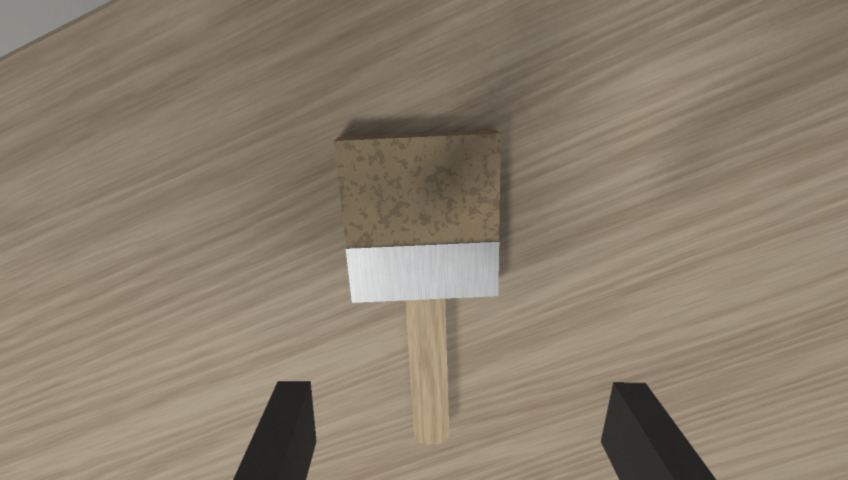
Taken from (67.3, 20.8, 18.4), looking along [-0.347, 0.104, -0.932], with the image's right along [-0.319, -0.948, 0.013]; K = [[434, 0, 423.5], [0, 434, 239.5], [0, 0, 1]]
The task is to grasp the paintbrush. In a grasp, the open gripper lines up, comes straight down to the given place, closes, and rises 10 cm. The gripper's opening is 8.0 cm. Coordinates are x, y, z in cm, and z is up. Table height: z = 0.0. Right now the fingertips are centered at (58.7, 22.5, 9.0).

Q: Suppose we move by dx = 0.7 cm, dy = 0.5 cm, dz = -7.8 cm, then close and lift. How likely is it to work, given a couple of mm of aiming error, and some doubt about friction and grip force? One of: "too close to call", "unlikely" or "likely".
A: too close to call

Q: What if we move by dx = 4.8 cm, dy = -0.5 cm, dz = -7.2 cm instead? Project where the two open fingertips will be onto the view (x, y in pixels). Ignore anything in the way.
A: (316, 179) and (521, 181)

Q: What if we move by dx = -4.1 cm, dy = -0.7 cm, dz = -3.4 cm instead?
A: (395, 420) and (606, 421)
